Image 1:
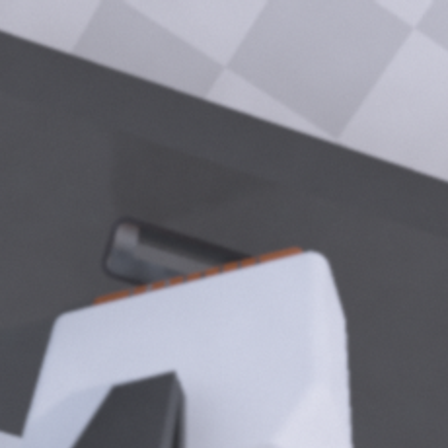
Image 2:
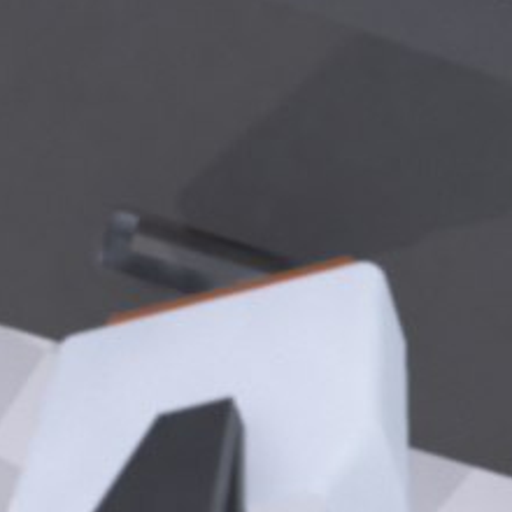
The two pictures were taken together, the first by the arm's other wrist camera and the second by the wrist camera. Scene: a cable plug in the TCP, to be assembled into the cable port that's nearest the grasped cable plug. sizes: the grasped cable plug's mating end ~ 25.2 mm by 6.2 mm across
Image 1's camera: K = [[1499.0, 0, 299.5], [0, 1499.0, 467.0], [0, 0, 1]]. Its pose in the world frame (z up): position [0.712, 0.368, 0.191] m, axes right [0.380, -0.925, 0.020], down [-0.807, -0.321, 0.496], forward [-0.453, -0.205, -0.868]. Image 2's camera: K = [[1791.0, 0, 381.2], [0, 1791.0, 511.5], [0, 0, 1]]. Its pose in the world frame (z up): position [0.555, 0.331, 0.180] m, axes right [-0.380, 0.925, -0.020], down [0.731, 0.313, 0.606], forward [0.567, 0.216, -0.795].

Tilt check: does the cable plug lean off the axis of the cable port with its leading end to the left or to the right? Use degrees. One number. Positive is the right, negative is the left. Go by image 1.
+1
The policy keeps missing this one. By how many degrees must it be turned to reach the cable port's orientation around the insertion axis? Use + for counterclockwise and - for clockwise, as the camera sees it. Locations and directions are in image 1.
-35°
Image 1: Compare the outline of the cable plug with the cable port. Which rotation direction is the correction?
Clockwise
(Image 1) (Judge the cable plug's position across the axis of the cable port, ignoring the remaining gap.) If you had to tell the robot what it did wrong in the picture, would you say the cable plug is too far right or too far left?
I'd say it's too far left.
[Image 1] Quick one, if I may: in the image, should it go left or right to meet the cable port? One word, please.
right
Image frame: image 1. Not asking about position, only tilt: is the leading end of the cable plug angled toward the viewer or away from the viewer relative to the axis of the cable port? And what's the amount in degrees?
Toward, 4°
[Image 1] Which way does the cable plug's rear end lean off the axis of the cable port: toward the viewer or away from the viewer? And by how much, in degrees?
Away, 4°
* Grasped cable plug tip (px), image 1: (203, 295)
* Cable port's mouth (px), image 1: (216, 278)
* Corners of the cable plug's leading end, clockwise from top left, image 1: (91, 298), (300, 245), (315, 292), (109, 343)
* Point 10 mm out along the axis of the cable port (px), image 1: (213, 312)
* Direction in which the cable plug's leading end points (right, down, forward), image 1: [0.00, -0.55, 0.83]
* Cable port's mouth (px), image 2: (229, 276)
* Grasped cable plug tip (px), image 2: (237, 313)
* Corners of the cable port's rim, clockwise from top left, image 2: (112, 209), (360, 287), (340, 340), (96, 264)
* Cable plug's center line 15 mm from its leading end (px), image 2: (226, 390)
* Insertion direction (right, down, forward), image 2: [0.02, -0.61, 0.80]
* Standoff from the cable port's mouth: 6.3 mm
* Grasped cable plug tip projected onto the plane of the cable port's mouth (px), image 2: (242, 280)
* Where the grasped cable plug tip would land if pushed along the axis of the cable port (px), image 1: (205, 274)
